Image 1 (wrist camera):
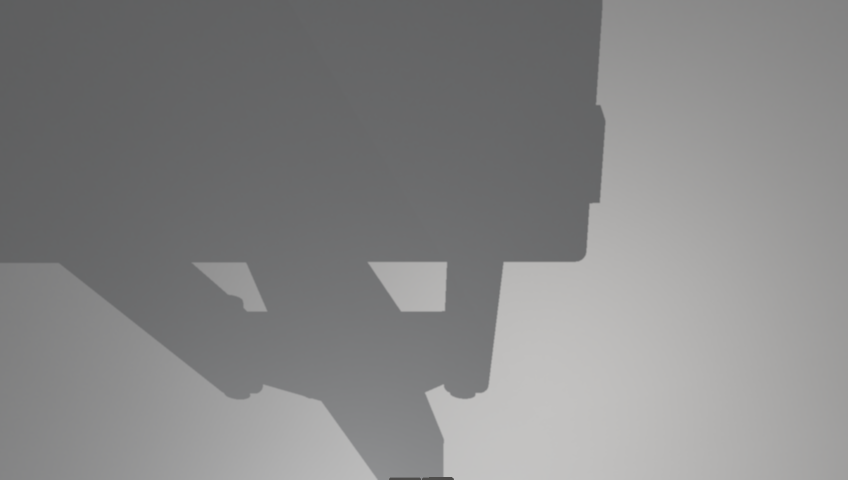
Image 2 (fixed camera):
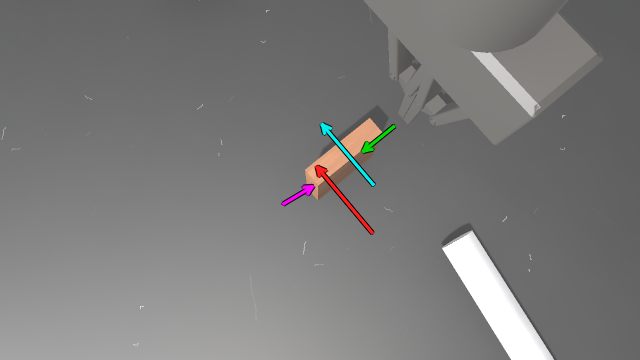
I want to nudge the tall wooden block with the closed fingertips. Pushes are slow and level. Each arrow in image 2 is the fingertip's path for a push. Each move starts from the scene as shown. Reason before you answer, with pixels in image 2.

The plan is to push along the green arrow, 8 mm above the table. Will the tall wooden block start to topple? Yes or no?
Center of mass: (341, 162)
Path: (393, 126) to (363, 151)
The push is 8 mm up, and the edge of the base is 26 mm past the center of mass.
Tipping takes table friction over about 3.2, and most tables have less.
Answer: No

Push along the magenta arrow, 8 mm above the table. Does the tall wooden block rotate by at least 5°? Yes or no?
Center of mass: (341, 162)
Path: (283, 203) to (312, 186)
The line of the push goes through the center of mass.
That leaves almost no lever to turn it.
Answer: No
